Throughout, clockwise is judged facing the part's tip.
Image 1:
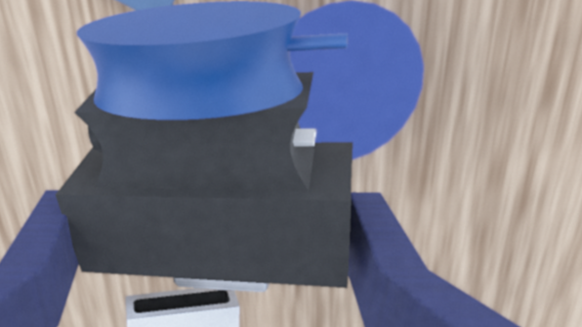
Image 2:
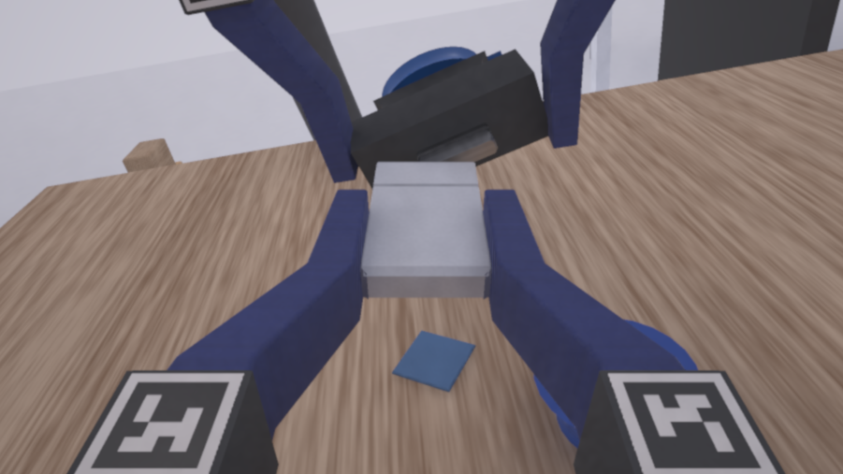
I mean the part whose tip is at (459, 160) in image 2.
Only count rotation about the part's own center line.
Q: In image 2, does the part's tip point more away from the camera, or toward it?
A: Toward
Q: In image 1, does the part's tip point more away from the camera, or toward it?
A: Away
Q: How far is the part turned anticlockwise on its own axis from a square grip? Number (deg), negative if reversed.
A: +12
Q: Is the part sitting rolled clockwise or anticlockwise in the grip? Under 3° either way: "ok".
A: Anticlockwise
